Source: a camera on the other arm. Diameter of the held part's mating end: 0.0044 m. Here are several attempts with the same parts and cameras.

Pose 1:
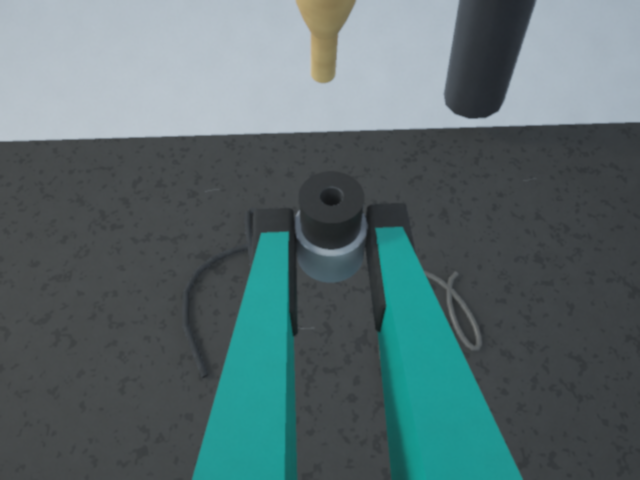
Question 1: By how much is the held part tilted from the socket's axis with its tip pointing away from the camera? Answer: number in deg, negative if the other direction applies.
+9
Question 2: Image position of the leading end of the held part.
[323, 74]
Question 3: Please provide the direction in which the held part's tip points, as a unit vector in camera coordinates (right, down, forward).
[-0.02, 0.40, 0.92]
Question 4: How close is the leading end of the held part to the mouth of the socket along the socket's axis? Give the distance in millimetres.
27.9 mm

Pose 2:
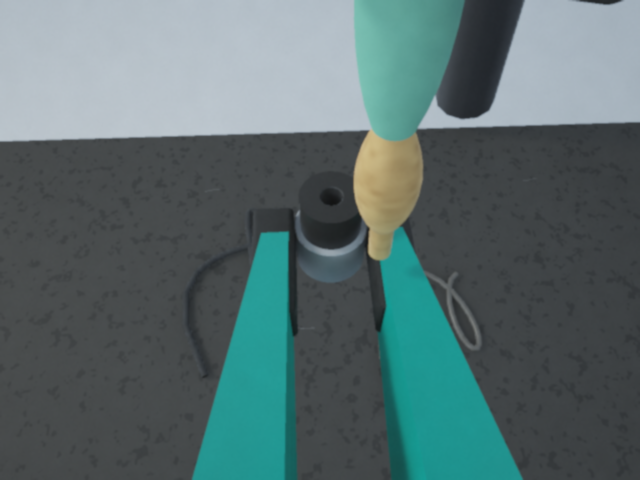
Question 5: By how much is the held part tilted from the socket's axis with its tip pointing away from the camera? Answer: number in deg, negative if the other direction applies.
+1
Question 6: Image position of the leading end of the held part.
[379, 251]
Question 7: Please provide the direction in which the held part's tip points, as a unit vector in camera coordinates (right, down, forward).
[0.05, 0.53, 0.85]
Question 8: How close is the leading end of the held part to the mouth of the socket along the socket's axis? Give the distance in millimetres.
1.6 mm

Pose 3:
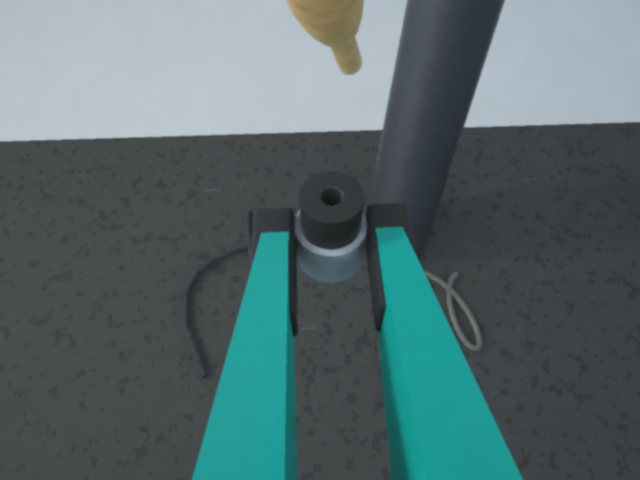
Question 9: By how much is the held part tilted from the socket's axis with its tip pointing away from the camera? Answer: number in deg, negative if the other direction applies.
+27
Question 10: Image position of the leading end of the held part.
[350, 63]
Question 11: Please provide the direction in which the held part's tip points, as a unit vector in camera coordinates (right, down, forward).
[0.23, 0.11, 0.97]
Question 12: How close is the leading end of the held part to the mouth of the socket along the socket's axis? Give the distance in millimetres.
26.9 mm
